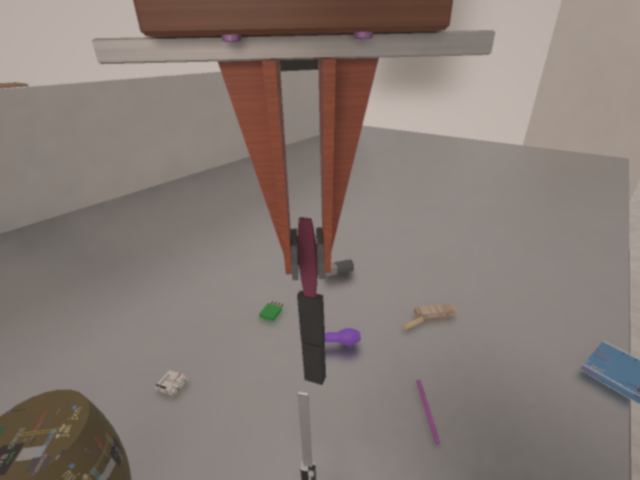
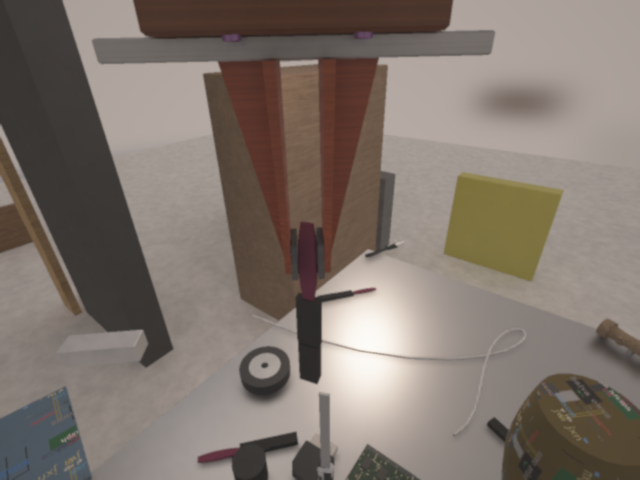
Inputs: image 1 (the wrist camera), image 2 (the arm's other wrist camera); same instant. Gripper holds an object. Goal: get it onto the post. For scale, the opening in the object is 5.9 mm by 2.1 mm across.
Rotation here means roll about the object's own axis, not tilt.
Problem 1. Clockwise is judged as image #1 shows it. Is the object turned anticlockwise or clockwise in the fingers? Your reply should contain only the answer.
clockwise

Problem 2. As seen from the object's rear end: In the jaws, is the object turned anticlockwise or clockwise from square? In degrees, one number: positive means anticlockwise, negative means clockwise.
-23.9
